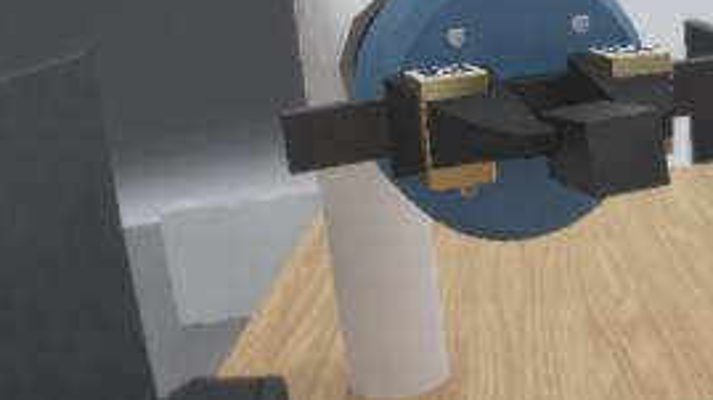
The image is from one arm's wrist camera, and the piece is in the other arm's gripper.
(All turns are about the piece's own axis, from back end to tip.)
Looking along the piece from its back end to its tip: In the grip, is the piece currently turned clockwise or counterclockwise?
Clockwise
